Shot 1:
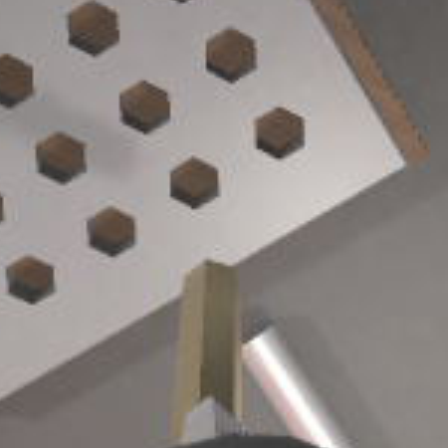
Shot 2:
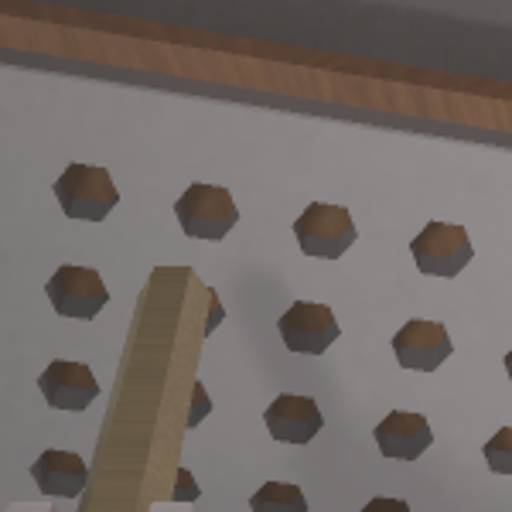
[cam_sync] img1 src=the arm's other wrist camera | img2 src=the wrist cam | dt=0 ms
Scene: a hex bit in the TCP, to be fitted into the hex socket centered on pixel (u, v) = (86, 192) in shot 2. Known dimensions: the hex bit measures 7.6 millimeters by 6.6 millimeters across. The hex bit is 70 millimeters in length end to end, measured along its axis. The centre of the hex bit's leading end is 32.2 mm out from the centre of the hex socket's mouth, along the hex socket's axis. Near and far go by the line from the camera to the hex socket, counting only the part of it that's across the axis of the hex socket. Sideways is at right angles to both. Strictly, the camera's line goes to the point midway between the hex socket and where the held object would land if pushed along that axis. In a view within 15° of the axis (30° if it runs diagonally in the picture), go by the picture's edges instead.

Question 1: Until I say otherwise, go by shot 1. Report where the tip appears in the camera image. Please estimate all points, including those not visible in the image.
[212, 284]

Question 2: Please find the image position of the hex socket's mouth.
[279, 133]

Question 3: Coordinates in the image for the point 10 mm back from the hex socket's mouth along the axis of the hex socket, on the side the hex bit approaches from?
[282, 153]

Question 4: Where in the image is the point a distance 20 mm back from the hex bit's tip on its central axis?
[210, 349]

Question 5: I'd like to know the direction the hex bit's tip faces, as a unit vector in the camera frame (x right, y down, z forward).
[0.00, -0.36, 0.93]

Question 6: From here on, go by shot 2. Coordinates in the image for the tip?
[175, 293]

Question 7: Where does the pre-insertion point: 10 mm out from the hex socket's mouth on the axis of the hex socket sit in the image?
[72, 225]

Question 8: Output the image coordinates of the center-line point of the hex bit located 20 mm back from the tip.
[153, 385]

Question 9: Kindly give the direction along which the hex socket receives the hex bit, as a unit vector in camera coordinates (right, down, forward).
[-0.01, -0.49, 0.87]

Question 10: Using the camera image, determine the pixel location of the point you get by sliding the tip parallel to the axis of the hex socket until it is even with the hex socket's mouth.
[204, 178]

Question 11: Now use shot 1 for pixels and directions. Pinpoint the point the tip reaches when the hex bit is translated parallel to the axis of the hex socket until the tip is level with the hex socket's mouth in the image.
[214, 204]

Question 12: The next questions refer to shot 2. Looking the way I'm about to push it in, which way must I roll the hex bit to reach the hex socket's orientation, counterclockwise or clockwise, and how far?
Clockwise, 10°.

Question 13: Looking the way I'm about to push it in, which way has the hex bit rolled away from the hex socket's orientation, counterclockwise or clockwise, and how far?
Counterclockwise, 10°.

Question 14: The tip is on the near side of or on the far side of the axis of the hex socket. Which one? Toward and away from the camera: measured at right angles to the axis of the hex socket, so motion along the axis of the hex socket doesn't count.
near side

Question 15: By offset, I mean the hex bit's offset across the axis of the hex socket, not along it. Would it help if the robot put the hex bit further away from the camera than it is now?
Yes

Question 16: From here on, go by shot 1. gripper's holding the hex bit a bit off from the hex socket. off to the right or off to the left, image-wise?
to the left

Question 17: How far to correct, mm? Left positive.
-10.1 mm

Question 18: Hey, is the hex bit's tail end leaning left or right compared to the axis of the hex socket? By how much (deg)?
0°
